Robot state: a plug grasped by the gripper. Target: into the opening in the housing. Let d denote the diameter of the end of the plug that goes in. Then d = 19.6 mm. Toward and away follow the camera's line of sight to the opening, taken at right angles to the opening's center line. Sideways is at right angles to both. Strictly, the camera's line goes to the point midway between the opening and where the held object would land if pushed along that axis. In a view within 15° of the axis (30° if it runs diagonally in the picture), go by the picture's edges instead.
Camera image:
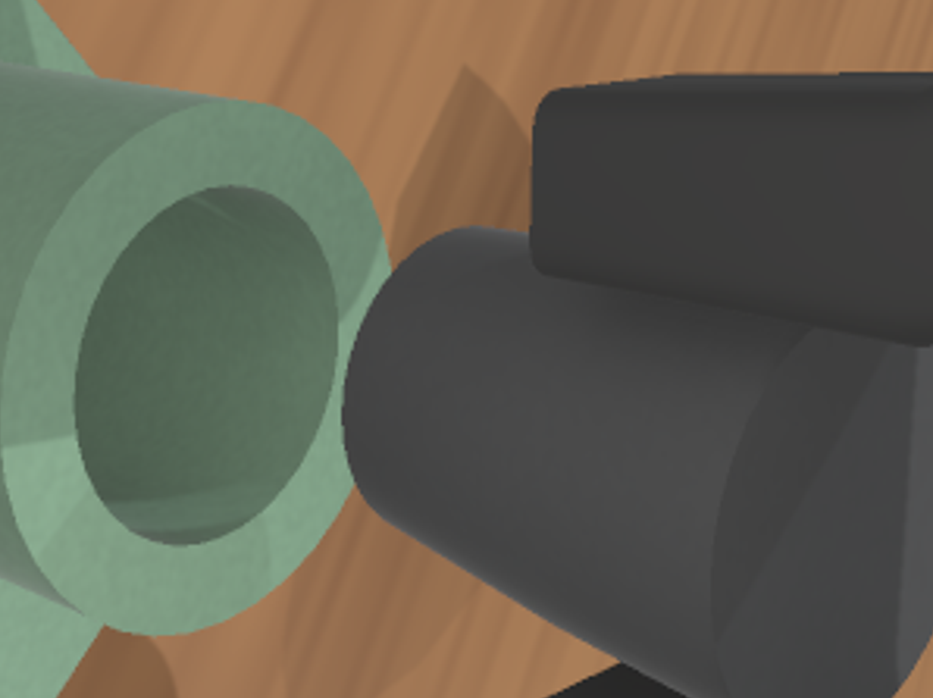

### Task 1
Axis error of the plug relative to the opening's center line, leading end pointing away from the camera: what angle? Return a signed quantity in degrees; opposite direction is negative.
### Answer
2
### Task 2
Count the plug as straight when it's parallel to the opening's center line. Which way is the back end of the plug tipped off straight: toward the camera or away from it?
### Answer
The back end is tipped toward the camera.
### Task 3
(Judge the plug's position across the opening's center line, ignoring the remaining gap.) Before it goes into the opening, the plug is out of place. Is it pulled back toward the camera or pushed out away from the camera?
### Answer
Pushed out
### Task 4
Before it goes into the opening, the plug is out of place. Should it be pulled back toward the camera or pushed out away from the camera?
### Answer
Pulled back
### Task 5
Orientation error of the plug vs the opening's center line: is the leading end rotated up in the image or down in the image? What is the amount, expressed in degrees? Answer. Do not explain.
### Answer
4 degrees up
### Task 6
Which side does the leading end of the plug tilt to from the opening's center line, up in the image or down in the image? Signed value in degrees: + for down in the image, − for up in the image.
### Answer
-4
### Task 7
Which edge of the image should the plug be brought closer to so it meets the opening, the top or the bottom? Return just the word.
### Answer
bottom
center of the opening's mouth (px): (214, 363)
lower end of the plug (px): (455, 378)
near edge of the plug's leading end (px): (352, 348)
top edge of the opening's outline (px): (261, 190)
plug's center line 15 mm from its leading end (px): (663, 454)
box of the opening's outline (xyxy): [74, 185, 338, 545]
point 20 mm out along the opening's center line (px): (480, 441)
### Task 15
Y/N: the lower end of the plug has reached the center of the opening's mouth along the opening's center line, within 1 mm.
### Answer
no
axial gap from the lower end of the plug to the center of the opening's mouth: 1.07 cm
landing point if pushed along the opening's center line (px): (321, 342)
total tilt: 4 degrees
